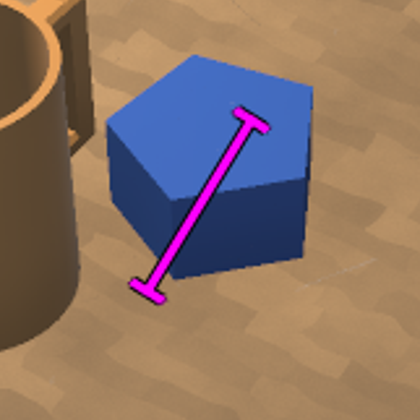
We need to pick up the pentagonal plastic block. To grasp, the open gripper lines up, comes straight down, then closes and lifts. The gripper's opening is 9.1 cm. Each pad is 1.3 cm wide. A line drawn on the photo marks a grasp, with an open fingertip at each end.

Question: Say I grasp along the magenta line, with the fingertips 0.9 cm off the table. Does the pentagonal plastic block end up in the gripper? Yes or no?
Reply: Yes
